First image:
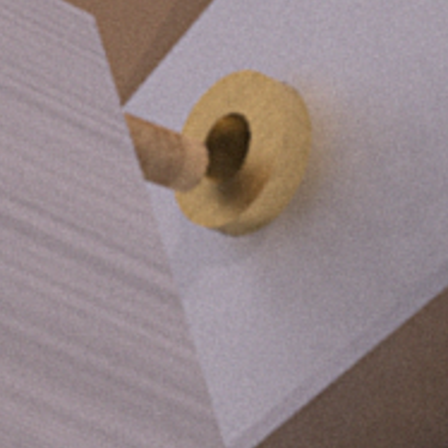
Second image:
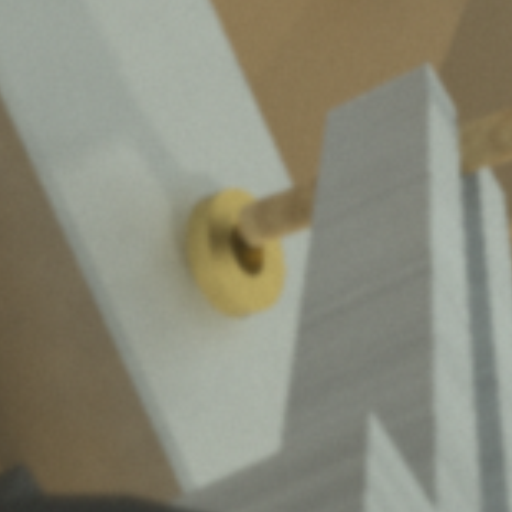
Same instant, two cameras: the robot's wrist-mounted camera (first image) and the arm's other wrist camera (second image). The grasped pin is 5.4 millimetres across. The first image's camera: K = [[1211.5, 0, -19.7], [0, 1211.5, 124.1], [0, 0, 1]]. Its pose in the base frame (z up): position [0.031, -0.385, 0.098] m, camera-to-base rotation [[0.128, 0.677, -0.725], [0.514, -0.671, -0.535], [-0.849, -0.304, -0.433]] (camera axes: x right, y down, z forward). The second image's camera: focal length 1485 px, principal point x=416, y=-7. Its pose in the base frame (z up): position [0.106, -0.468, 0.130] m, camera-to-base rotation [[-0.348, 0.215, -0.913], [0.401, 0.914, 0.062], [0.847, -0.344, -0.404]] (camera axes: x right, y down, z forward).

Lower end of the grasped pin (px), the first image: x=193, y=168
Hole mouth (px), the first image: x=225, y=147
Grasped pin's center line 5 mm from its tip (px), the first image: x=152, y=153
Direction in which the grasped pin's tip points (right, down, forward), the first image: [0.85, 0.30, 0.44]
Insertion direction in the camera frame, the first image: [0.85, 0.30, 0.43]
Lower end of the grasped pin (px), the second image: x=247, y=226
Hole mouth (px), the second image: x=247, y=248
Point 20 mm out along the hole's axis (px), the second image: x=382, y=202
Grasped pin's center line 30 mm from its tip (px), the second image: x=456, y=152
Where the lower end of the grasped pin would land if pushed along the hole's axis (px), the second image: x=234, y=230
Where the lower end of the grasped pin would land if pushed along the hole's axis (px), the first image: x=209, y=174
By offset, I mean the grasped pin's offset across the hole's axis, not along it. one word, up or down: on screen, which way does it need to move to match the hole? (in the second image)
down
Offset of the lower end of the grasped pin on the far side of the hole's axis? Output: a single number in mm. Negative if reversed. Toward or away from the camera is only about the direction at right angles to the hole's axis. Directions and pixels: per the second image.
-2
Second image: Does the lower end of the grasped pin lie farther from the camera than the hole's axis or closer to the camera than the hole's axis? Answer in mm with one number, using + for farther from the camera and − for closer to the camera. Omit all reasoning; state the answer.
-2
